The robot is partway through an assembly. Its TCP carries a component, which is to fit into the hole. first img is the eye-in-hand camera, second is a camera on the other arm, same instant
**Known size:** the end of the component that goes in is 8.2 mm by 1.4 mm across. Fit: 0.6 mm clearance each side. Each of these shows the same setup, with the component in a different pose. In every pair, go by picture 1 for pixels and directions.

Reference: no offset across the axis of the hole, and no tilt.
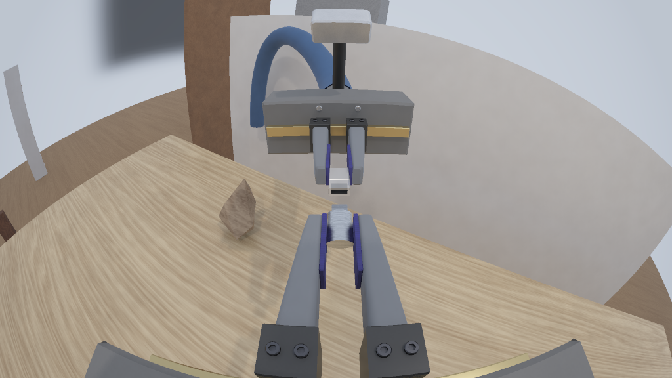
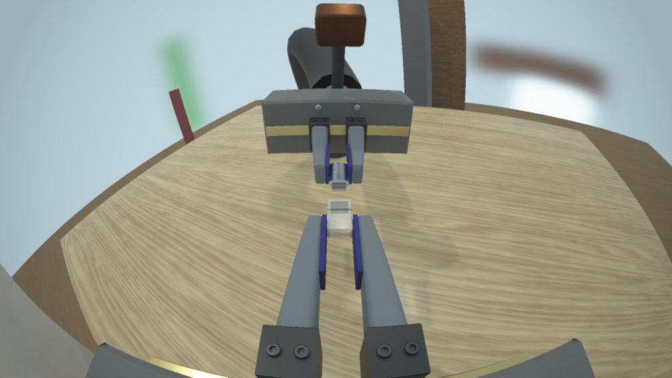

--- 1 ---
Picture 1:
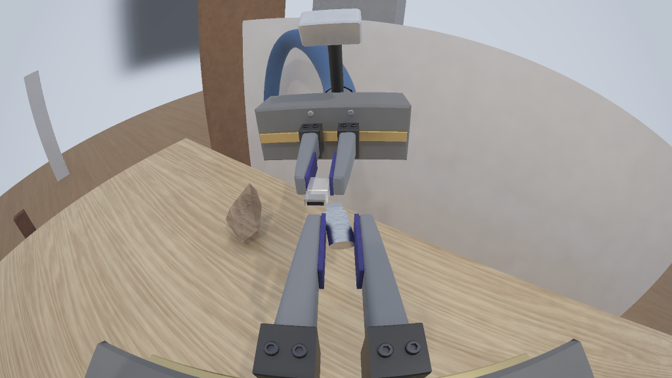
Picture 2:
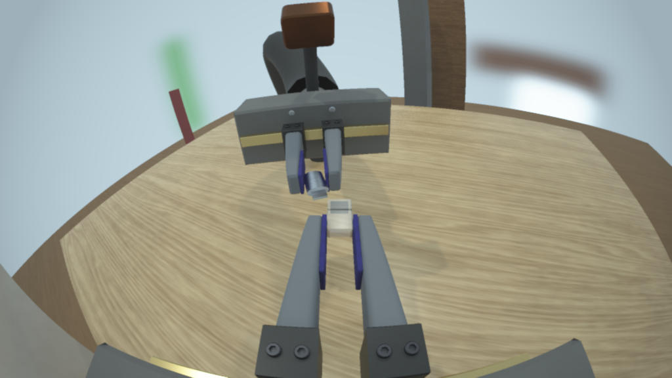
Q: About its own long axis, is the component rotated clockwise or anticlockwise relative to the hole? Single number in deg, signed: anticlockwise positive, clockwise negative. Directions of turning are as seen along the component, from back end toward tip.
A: -5.9

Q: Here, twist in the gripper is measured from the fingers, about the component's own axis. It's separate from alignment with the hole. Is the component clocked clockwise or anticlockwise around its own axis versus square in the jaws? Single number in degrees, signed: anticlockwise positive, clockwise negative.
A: -3.2

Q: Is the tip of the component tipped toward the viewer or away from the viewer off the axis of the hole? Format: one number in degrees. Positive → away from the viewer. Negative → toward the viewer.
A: -2.1
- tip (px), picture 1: [333, 203]
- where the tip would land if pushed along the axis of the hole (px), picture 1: [333, 201]

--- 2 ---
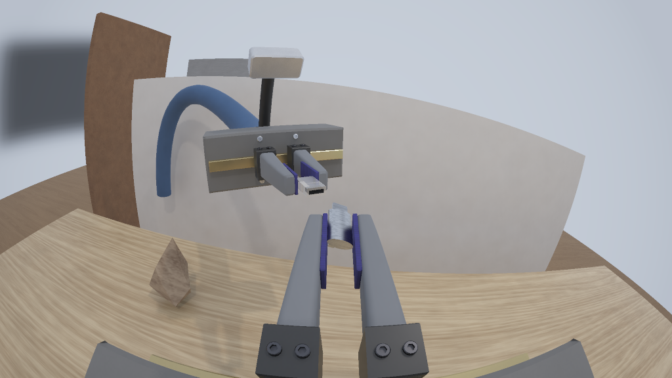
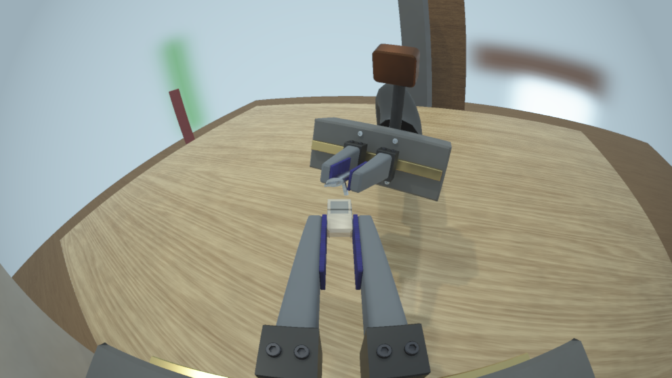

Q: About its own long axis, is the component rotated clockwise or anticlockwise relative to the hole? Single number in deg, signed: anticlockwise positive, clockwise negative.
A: -17.5

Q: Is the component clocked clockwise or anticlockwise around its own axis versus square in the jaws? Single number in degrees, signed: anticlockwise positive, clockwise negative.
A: -22.0

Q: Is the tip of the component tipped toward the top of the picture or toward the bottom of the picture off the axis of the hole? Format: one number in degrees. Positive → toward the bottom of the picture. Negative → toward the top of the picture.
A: -14.9
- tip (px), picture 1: [339, 205]
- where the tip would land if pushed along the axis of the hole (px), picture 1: [325, 193]

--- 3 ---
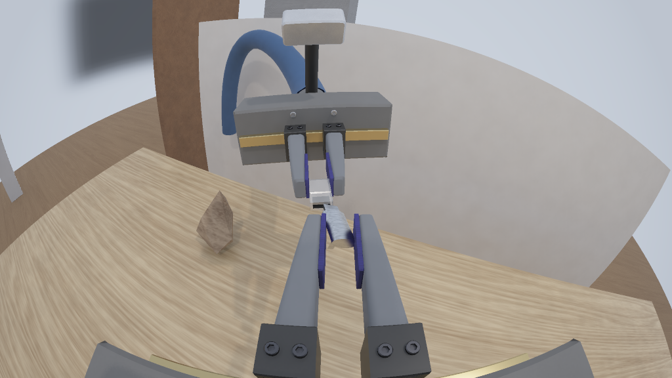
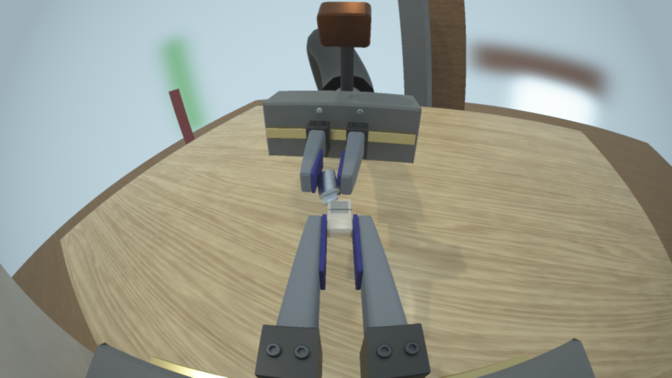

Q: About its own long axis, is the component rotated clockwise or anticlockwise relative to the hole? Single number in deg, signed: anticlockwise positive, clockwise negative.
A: -22.3

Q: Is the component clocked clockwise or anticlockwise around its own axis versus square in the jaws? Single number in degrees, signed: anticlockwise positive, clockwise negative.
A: -22.2
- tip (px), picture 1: [329, 205]
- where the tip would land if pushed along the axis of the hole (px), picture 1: [329, 205]

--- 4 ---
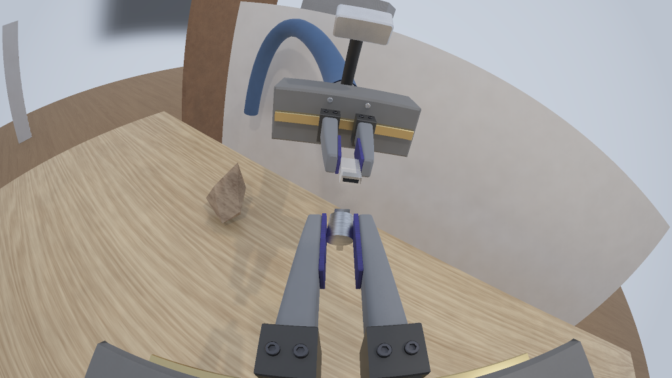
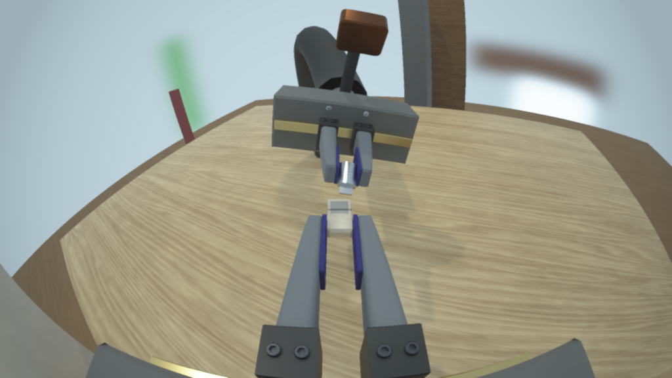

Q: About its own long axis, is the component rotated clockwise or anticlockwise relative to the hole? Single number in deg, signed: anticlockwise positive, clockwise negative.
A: +8.2

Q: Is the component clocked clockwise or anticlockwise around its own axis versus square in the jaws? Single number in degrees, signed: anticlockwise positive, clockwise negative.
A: -0.4

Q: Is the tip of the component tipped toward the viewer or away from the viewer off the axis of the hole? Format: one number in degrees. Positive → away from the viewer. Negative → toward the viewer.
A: +11.0
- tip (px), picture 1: [342, 209]
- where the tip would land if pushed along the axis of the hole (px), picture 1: [341, 190]
